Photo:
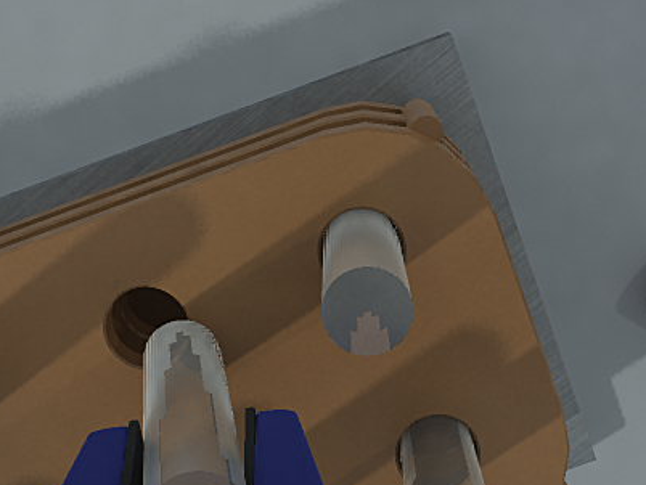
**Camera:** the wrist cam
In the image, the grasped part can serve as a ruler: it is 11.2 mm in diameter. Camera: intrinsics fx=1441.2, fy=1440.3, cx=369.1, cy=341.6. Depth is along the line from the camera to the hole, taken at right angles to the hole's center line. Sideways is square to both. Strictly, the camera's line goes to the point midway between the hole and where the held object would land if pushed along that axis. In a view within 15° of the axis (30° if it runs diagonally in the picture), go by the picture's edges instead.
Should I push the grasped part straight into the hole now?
No. Tilt the grasped part's rear end 6° to the left and 3° away from the viewer, pivoting on its tip. Shift the grasped part 6.3 mm to the left and 1.1 mm toward the viewer. Then slide it straight in.

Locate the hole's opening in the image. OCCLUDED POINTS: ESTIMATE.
(147, 327)

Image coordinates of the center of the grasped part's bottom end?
(182, 355)

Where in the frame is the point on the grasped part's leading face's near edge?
(195, 324)

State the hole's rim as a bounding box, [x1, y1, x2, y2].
[105, 287, 188, 367]

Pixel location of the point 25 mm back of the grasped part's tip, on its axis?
(187, 407)

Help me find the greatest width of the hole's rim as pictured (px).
84

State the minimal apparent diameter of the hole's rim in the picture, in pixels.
79

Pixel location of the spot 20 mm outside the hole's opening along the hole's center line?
(128, 366)

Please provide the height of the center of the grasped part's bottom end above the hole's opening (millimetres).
2.4

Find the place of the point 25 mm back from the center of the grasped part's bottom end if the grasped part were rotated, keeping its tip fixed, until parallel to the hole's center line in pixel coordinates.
(163, 409)

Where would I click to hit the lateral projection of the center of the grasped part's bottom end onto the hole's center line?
(145, 332)
